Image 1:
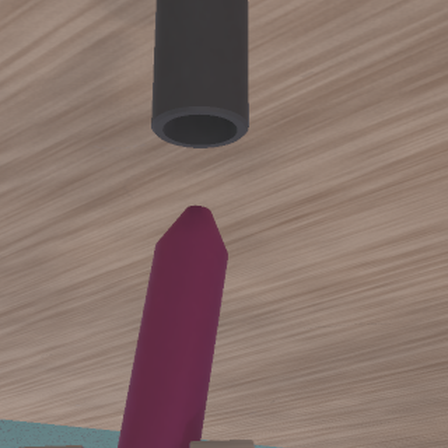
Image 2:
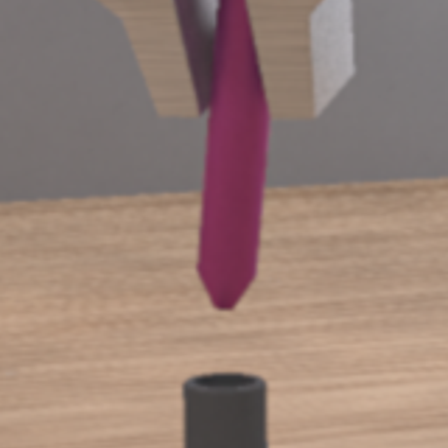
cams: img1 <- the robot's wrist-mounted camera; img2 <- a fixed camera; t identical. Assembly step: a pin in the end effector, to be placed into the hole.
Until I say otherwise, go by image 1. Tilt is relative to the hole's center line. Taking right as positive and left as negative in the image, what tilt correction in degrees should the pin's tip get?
-8°

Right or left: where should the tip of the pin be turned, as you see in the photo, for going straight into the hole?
left

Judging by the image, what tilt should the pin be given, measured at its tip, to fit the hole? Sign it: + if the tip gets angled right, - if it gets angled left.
-8°

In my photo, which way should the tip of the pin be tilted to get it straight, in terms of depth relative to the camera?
Toward the camera

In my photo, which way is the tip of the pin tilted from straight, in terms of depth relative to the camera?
Away from the camera

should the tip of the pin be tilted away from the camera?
no
